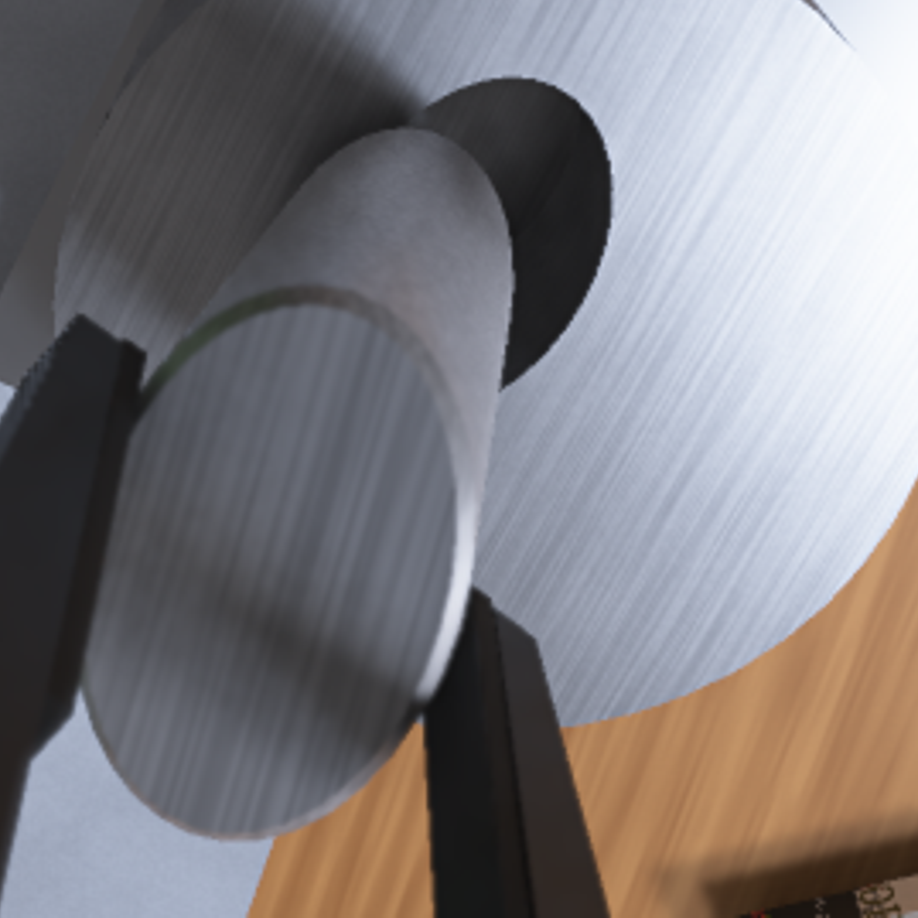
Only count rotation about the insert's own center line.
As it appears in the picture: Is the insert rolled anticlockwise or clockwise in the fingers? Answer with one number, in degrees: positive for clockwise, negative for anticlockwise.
-23
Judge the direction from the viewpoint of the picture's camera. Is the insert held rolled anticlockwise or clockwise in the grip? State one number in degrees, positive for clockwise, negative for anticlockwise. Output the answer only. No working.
-23
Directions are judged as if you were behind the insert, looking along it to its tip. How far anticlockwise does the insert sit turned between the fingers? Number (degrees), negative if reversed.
23
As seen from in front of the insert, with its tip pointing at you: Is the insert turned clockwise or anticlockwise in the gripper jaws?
clockwise
